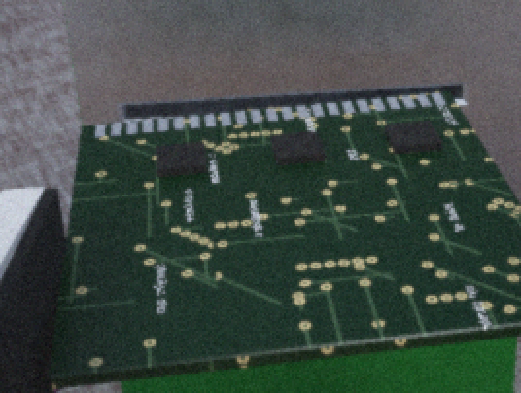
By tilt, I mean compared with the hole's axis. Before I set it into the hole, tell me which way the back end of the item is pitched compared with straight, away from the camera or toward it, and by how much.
Away from the camera by 3°
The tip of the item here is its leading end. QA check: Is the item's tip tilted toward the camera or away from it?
The tip is tilted 3° toward the camera.
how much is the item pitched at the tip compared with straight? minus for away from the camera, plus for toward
+3°
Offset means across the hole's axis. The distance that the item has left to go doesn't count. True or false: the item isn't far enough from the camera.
True
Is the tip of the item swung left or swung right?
It's swung left.
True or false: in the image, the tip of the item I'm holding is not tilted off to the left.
False
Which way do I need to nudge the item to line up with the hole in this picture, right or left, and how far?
Right, 3.6 mm
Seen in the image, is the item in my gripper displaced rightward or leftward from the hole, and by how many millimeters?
Leftward, 3.6 mm
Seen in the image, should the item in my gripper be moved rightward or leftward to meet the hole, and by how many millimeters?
Rightward, 3.6 mm
